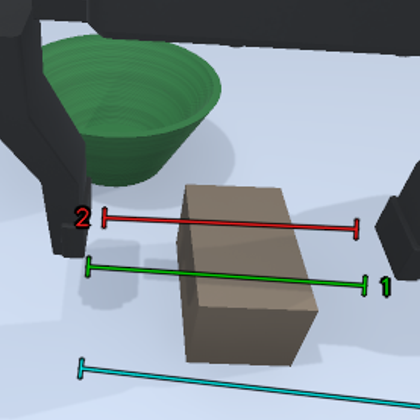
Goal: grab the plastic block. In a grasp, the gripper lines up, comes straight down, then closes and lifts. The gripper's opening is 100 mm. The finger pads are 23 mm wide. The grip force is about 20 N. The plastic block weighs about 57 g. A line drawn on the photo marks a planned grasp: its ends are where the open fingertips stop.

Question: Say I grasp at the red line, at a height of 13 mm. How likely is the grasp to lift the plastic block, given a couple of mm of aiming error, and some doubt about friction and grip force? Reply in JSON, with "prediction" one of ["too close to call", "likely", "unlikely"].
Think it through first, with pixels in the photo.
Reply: Open fingertips: (104, 217) and (356, 229)
Way in: clear.
The fingers overlap it by 17 mm from their tips.
Width at the pads: 35 mm
Once gripped, the pads press on it head-on.
Weight: about 57 g
Center of mass: (235, 271), 26 mm horizontally from the middle of where it's gripped
The pads can hold that.
Answer: {"prediction": "likely"}
